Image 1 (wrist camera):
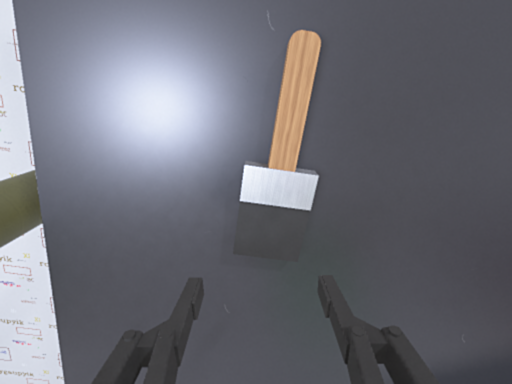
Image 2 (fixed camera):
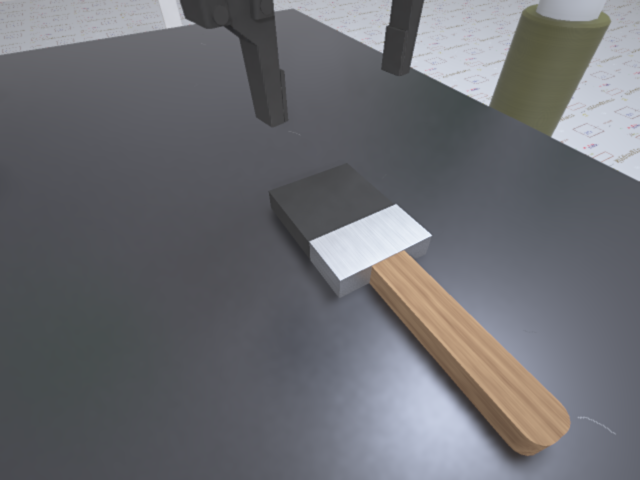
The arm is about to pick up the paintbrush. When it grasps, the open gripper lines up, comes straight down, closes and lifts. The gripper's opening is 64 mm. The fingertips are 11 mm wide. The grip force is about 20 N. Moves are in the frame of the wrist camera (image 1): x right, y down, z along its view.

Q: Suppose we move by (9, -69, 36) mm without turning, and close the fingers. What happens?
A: It's held firmly, and lifts cleanly.
